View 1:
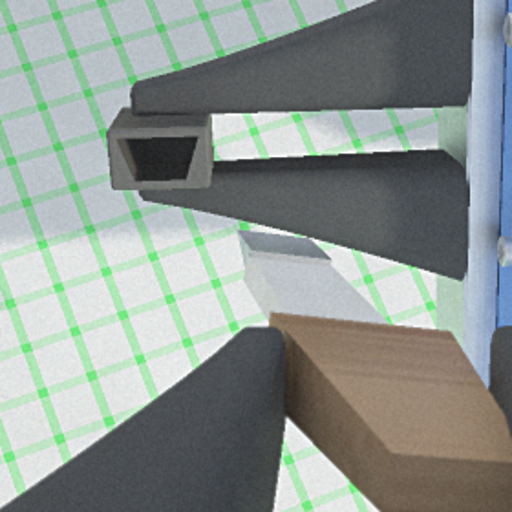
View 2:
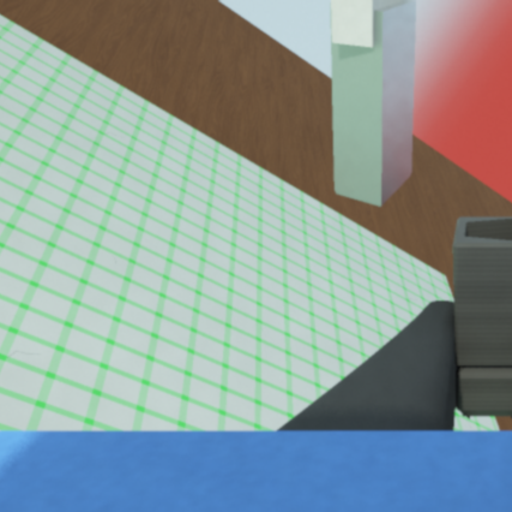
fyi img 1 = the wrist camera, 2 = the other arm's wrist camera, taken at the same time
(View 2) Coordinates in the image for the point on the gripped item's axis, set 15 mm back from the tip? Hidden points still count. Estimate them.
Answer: (371, 34)
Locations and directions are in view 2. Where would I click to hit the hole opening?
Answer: (490, 229)
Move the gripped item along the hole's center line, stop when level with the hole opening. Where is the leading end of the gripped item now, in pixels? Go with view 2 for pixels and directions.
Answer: (376, 263)
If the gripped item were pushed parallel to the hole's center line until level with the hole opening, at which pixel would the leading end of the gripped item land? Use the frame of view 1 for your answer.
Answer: (269, 237)
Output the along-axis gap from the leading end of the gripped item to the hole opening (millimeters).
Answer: 8.3 mm
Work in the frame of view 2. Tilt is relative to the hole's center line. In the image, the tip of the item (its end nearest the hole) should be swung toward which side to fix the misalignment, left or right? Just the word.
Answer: right
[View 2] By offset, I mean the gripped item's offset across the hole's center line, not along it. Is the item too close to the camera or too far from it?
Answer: Too close
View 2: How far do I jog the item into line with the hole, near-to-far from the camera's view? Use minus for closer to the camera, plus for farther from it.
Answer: +14.9 mm
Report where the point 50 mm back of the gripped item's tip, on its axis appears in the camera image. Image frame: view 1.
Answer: (336, 334)
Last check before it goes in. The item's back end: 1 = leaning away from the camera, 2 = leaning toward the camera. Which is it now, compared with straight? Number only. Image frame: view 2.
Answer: 2
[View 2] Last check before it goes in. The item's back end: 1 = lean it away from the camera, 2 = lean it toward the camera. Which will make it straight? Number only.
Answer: 1
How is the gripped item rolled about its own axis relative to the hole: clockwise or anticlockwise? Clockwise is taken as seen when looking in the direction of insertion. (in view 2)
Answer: Clockwise
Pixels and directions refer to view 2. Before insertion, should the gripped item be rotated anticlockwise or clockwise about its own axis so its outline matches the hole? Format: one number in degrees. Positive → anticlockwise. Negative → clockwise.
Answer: +10.5
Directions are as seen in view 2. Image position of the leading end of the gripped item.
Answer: (371, 187)
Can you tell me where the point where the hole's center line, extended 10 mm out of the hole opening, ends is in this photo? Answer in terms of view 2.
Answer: (490, 148)
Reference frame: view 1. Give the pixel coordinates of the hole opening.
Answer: (158, 159)
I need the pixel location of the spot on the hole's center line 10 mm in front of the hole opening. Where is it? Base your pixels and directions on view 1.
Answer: (154, 172)
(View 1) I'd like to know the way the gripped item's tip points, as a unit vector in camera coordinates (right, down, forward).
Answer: [-0.22, -0.30, 0.93]
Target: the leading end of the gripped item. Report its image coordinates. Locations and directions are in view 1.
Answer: (270, 252)
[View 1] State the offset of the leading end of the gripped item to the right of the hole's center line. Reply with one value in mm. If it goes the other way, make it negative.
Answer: +16.0
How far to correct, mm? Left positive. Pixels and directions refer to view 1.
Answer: 16.0 mm
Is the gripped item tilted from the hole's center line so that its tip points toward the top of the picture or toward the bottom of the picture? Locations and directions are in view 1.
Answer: Down
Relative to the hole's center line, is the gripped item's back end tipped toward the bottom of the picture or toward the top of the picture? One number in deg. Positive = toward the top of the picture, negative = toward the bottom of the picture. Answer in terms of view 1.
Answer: +4.6
